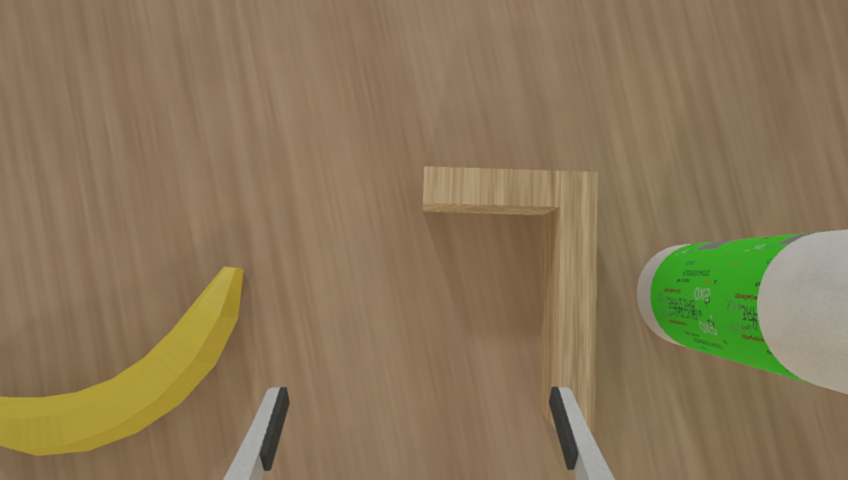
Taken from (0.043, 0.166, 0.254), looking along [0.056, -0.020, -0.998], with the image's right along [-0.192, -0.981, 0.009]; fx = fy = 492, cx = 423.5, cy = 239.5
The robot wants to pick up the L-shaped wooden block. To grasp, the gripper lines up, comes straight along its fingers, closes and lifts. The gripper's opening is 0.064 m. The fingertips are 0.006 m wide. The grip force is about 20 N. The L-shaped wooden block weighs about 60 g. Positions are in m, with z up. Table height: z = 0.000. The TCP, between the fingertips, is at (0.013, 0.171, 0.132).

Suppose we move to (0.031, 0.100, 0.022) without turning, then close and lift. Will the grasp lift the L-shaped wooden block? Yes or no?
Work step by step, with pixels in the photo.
Open fingertips: (493, 266) and (629, 266)
Their height above the table: 0.022 m
Way in: clear.
The fingers overlap it by 0.016 m from their tips.
Width at the pads: 0.016 m
Once gripped, the pads press on it head-on.
Weight: about 60 g
Center of mass: (538, 260)
The pads can hold that.
Answer: Yes
